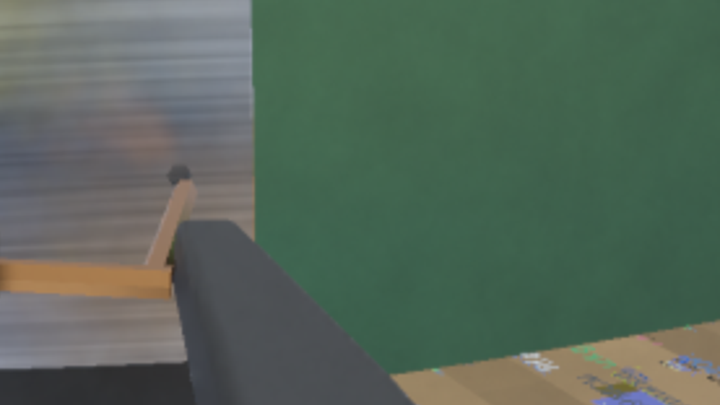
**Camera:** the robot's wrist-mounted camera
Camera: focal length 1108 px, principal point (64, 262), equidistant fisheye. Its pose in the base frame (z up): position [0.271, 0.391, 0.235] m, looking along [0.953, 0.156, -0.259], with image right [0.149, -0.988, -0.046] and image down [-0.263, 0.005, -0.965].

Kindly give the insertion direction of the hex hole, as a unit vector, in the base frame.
[0.99, 0.14, 0.00]
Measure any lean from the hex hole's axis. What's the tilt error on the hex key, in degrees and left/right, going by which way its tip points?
9° right
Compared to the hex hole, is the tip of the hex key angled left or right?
Right.
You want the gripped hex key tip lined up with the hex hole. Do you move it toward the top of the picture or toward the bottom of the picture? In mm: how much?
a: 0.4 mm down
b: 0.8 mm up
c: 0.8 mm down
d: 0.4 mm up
c
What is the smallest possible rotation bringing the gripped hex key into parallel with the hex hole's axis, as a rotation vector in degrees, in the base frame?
[0, 0, 9]
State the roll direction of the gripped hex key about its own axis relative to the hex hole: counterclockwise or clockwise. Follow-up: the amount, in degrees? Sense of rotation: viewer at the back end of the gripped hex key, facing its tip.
Hard to tell from this view: probably between 15° clockwise and 14° counterclockwise. A closer look or another angle would help.
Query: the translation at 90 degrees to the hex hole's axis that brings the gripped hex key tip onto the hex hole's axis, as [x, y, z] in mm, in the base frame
[0.1, -0.7, -0.9]
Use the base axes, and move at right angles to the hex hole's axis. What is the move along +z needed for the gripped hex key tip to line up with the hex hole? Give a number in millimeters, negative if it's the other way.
-0.9
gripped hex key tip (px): (185, 190)
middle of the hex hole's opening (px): (179, 175)
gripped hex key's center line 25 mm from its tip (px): (172, 228)
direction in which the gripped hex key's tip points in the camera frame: [0.17, -0.26, 0.95]
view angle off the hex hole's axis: 12°
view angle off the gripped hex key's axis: 12°
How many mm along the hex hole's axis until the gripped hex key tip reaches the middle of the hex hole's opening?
Unclear when looking along the axis: about 10 to 30 mm. A look from the side would help.
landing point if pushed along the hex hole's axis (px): (175, 170)
